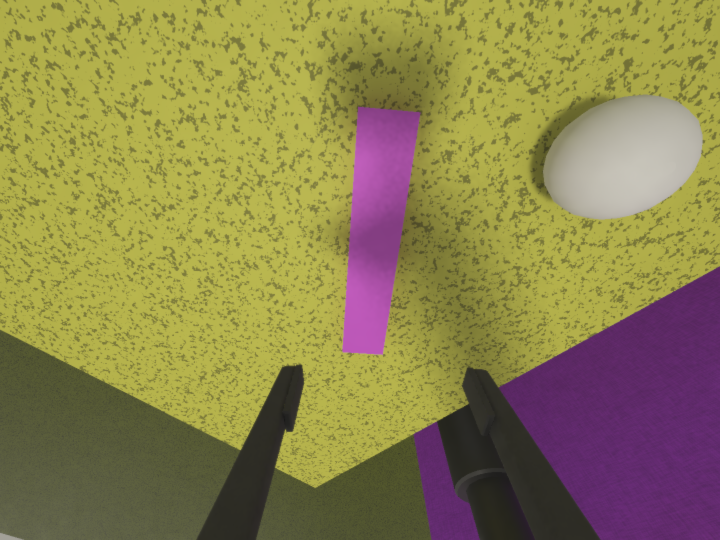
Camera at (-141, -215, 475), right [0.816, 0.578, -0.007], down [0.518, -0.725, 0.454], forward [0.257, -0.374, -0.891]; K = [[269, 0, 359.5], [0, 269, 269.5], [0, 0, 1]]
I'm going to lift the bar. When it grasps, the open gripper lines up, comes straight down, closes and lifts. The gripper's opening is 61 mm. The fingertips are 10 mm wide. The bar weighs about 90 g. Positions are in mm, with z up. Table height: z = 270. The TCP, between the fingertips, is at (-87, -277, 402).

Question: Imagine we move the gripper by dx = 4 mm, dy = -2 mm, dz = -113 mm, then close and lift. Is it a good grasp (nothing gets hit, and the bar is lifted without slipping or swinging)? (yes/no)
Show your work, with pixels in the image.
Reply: Open fingertips: (335, 258) and (415, 260)
Their height above the table: 19 mm
Way in: clear.
Between the pads: nothing. They close 6 mm short of it.
Answer: no
